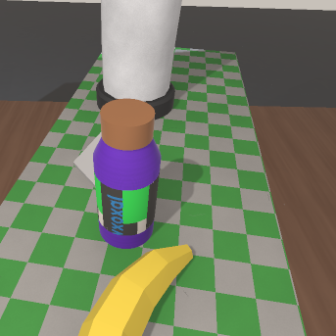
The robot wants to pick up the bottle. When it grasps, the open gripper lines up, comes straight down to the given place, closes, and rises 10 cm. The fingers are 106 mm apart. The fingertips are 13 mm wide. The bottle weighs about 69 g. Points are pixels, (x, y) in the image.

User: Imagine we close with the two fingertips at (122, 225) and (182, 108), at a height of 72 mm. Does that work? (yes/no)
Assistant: no
